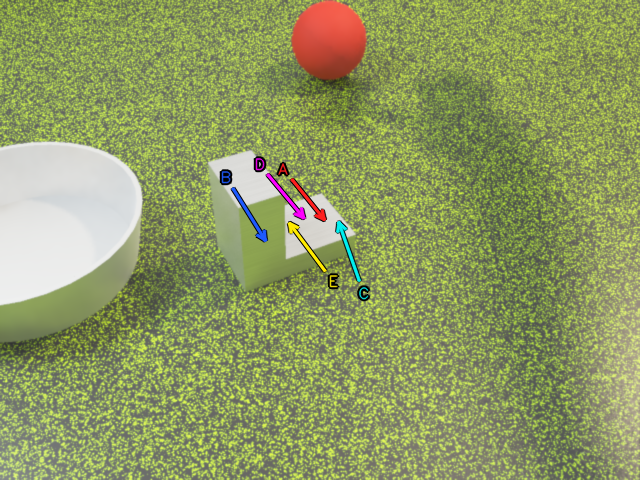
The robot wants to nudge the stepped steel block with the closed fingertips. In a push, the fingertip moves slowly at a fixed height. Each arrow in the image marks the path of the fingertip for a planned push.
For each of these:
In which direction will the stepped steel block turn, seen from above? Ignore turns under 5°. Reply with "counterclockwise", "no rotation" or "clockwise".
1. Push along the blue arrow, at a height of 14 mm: no rotation
